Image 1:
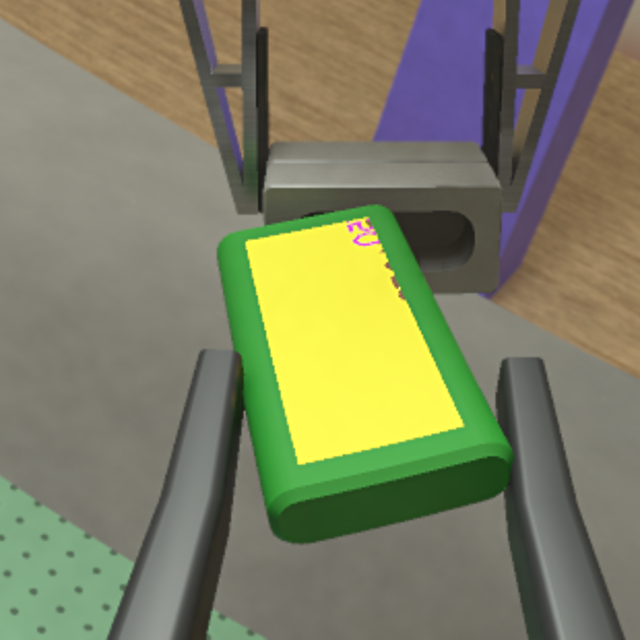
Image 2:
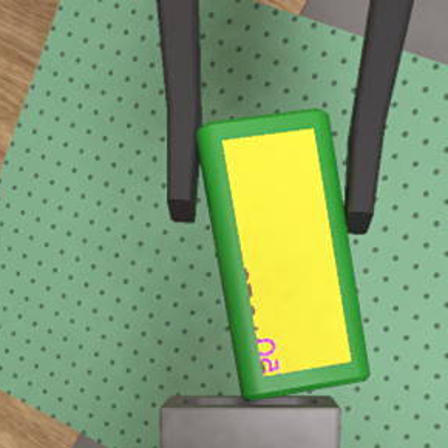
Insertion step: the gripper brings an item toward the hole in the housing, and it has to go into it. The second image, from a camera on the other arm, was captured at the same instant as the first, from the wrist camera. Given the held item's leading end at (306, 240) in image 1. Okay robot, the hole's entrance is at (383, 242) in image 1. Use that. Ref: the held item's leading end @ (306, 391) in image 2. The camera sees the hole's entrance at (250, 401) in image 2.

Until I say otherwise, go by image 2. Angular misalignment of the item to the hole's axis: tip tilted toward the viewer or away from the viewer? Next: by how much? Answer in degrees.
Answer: 9 degrees toward
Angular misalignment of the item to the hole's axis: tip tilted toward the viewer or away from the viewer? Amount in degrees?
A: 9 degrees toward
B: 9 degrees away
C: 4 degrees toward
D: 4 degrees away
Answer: A
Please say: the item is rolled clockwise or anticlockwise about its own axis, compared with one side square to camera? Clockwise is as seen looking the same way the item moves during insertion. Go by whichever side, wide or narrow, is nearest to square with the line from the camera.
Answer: Anticlockwise
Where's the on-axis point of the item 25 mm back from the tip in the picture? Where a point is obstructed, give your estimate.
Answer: (289, 286)
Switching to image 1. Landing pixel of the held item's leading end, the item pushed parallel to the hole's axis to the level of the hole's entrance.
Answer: (306, 234)
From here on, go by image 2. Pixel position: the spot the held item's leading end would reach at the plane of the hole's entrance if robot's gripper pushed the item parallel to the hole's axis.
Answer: (306, 402)
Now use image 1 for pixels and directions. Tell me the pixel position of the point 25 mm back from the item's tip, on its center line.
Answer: (334, 324)
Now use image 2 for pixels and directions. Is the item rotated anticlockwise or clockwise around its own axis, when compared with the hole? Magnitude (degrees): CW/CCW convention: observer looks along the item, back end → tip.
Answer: 8 degrees anticlockwise
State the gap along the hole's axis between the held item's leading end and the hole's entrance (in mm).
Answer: 2.7
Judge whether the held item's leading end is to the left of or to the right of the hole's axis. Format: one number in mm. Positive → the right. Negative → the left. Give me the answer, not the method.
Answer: 13.6
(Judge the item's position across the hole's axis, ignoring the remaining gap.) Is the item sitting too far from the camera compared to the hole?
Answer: No
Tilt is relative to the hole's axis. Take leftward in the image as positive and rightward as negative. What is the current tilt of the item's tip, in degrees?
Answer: -10°
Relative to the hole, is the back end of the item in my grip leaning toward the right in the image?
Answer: No
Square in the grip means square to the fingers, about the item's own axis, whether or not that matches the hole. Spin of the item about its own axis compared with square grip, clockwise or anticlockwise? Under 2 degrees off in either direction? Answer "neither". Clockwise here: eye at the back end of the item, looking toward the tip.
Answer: Anticlockwise
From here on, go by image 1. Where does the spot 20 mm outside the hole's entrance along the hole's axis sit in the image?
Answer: (392, 289)
